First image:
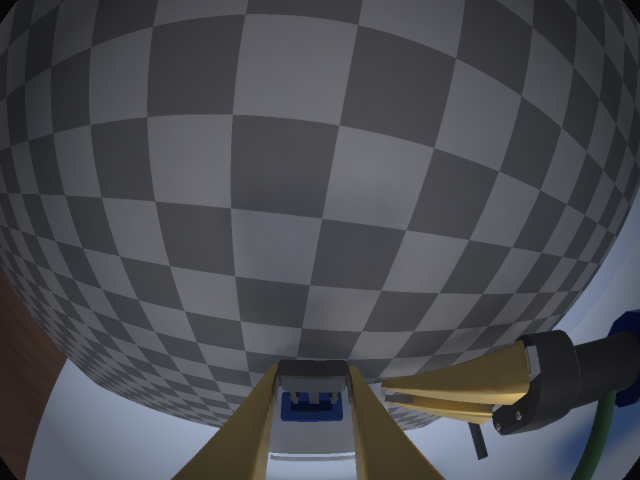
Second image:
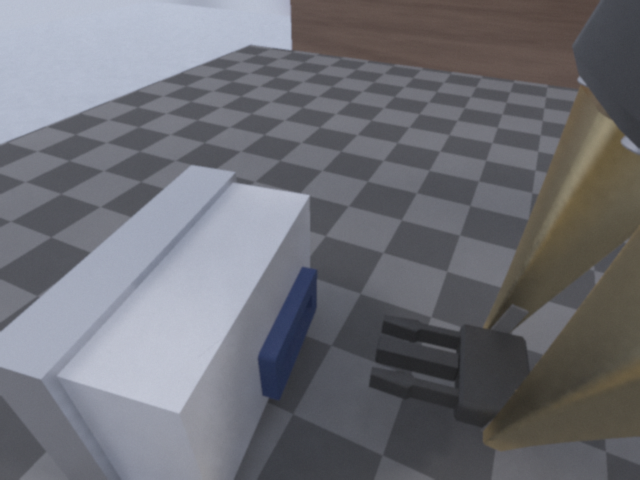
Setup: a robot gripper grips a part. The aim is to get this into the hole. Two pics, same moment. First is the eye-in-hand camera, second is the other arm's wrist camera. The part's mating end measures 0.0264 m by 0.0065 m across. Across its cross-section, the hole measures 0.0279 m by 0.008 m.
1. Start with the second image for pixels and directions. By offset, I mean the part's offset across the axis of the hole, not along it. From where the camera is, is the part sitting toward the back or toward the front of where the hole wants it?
front
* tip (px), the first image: x=314, y=398
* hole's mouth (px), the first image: x=311, y=406
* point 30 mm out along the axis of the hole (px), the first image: x=310, y=391
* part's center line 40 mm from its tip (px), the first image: x=312, y=371
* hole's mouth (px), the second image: x=299, y=330
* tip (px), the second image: x=376, y=348
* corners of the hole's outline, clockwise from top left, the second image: x=311, y=293, x=311, y=308, x=285, y=372, x=284, y=356
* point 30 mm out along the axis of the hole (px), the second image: x=390, y=352
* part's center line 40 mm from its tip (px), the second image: x=515, y=382
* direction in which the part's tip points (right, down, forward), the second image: [-0.96, -0.18, 0.22]
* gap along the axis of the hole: 26 mm
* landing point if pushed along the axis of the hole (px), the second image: x=296, y=329
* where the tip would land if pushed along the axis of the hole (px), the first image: x=315, y=410
